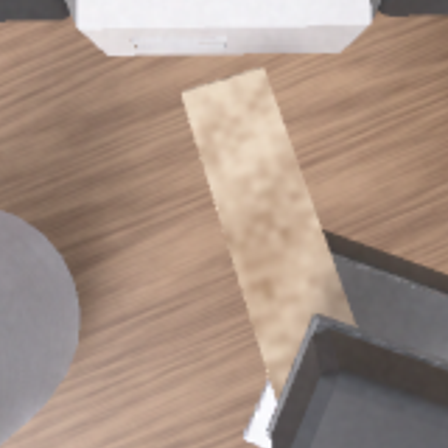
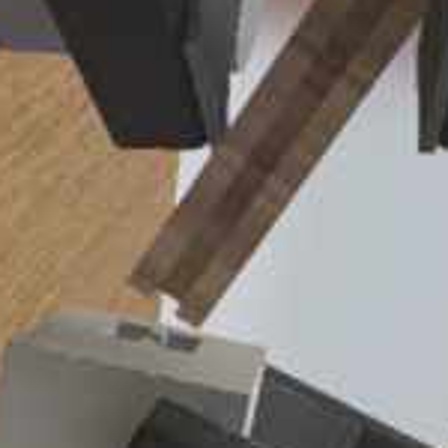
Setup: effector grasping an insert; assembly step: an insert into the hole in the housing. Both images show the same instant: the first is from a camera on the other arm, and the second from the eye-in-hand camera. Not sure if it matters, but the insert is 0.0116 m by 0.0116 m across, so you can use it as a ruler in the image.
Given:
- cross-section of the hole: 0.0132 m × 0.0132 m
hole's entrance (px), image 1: [179, 43]
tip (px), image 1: [225, 95]
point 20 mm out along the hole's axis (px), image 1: [180, 185]
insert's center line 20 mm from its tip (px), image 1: [268, 226]
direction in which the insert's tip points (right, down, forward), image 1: [-0.27, -0.86, 0.43]
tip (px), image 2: [170, 292]
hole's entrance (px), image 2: [153, 336]
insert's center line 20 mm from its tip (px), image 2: [248, 179]
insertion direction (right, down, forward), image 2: [-0.22, 0.97, 0.06]
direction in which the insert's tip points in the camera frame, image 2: [-0.56, 0.76, 0.33]
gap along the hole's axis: 7.6 mm
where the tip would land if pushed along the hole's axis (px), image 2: [158, 345]
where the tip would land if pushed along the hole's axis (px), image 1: [224, 41]
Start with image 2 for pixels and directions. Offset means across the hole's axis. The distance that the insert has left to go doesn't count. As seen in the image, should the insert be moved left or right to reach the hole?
Left
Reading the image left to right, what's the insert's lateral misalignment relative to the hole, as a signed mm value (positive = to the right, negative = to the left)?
+1.0 mm
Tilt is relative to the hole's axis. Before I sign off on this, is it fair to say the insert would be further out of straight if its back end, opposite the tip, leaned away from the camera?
No
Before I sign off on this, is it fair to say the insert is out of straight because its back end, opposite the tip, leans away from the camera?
No
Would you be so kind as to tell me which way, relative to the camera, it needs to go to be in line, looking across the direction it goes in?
Away from the camera
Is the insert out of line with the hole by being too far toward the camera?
Yes
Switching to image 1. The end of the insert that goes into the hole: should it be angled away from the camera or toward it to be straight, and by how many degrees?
Toward the camera, 24°
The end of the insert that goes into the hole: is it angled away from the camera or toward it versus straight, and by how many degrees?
Away from the camera, 24°
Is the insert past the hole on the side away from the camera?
No
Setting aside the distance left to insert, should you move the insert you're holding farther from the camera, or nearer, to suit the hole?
Farther
